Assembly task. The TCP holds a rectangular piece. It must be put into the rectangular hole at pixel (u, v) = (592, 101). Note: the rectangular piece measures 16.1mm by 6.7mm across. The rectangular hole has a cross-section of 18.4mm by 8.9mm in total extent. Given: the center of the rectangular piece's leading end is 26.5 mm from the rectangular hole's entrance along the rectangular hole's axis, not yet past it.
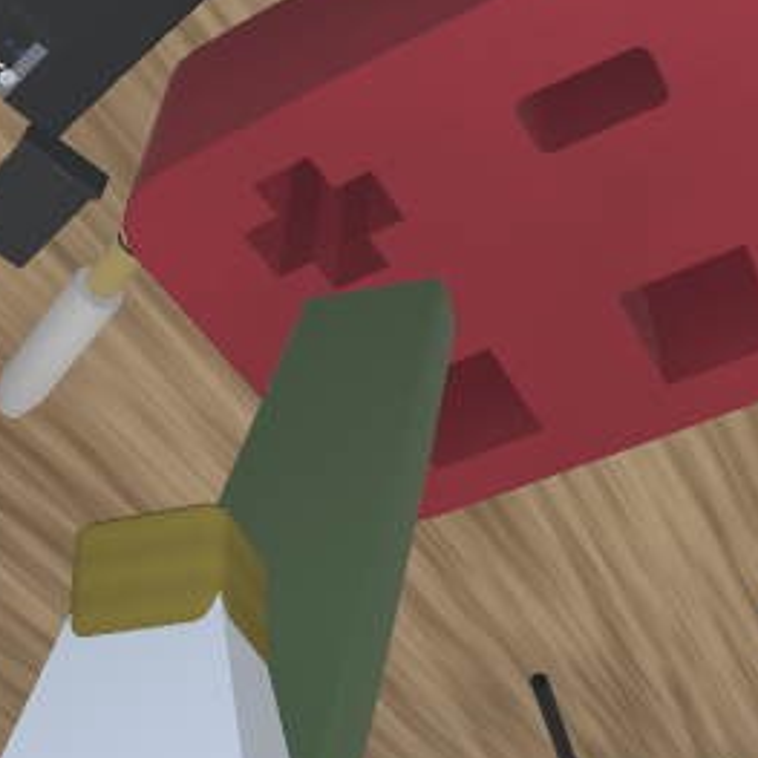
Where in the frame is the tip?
(379, 314)

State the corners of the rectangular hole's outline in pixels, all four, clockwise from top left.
(510, 103), (645, 41), (674, 99), (542, 157)

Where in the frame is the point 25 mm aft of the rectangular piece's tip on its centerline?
(340, 439)

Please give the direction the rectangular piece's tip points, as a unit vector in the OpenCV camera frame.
[0.25, -0.58, 0.78]

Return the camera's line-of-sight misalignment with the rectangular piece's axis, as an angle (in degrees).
29

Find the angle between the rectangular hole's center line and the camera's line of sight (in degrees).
30

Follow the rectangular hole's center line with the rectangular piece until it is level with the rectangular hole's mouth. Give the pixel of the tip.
(385, 183)

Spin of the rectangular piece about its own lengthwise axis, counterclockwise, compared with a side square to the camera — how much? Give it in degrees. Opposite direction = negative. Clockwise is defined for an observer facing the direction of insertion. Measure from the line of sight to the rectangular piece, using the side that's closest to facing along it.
29

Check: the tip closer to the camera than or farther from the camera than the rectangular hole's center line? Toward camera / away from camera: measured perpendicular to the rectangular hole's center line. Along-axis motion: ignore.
farther

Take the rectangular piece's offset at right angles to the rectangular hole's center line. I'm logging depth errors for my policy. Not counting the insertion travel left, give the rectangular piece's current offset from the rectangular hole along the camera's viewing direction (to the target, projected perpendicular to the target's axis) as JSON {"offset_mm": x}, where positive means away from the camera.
{"offset_mm": 10}

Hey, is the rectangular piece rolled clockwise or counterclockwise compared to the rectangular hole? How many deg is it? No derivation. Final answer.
15° clockwise

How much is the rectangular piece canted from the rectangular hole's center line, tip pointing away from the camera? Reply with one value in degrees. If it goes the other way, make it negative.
12

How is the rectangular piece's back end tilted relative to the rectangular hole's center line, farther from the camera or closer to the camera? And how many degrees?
12° closer

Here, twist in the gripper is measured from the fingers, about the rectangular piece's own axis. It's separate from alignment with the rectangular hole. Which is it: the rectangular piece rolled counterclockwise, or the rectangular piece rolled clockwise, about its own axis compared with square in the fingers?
counterclockwise

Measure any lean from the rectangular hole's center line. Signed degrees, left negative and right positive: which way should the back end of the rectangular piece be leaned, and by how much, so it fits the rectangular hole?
+5°

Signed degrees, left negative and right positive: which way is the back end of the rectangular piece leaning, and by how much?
-5°

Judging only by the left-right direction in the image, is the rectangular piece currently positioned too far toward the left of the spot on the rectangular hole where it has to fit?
Yes

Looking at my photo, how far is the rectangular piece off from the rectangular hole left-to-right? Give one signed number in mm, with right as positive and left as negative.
-27 mm
